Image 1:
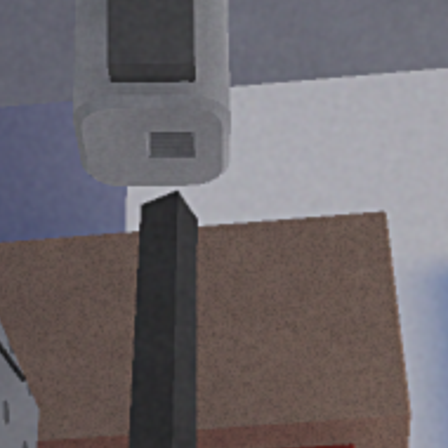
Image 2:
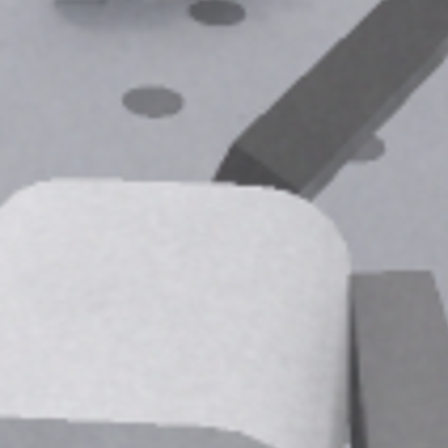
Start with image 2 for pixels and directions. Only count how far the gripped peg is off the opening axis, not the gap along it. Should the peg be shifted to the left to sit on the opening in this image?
Yes

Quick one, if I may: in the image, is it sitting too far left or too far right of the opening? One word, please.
right

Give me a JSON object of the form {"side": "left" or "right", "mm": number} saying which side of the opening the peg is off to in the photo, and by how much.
{"side": "right", "mm": 3.5}

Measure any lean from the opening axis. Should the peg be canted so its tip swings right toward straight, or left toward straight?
Right

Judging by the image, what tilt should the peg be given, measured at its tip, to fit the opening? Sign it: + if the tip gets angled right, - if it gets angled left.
20.4°
